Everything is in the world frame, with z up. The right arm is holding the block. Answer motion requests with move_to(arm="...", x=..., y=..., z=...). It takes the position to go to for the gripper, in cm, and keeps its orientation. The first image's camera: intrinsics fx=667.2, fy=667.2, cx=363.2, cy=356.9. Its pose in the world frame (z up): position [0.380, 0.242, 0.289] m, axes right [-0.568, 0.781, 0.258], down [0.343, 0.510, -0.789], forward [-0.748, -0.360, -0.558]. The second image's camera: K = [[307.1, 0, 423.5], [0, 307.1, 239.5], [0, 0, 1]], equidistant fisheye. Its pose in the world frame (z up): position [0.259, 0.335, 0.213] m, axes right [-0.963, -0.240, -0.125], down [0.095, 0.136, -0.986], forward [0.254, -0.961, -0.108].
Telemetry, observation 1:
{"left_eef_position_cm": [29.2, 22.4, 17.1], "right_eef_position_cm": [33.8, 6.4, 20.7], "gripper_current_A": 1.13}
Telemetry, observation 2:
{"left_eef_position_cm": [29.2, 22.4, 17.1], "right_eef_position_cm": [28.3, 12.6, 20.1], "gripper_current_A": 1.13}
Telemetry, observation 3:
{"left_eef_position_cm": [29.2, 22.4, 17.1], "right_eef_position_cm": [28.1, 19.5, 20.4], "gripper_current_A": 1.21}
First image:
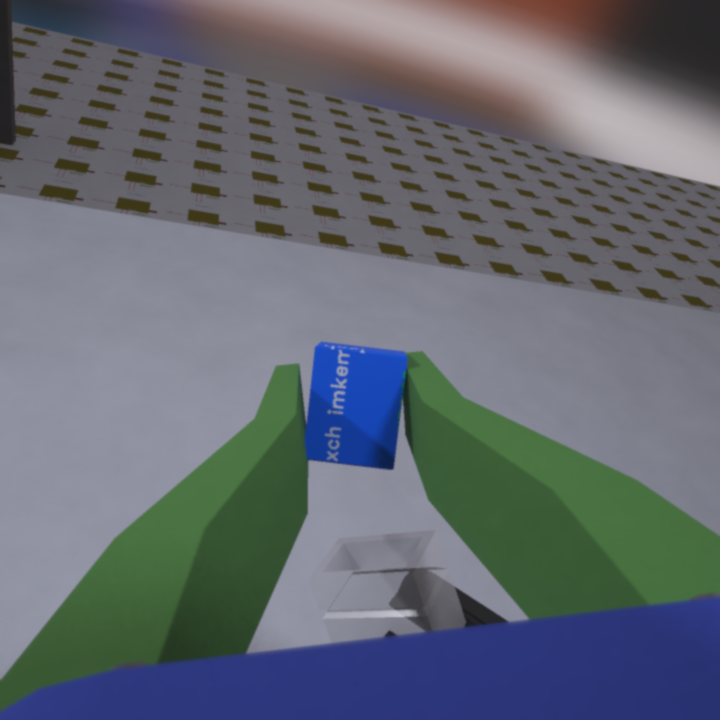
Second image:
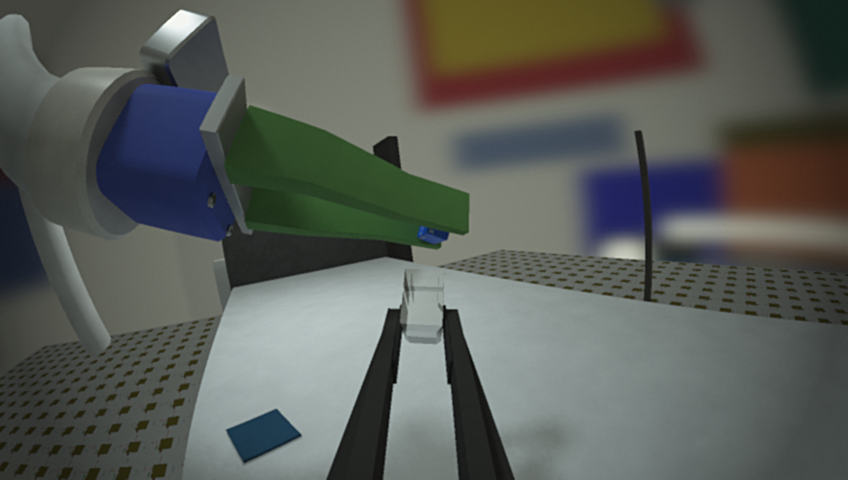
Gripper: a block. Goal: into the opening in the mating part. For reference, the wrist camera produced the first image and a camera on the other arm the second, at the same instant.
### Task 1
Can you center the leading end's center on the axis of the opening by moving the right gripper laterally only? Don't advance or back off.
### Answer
move_to(arm="right", x=28.3, y=19.4, z=20.3)

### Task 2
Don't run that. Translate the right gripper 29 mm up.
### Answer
move_to(arm="right", x=28.1, y=19.5, z=23.3)

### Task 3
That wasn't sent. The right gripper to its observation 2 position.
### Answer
move_to(arm="right", x=28.3, y=12.6, z=20.1)
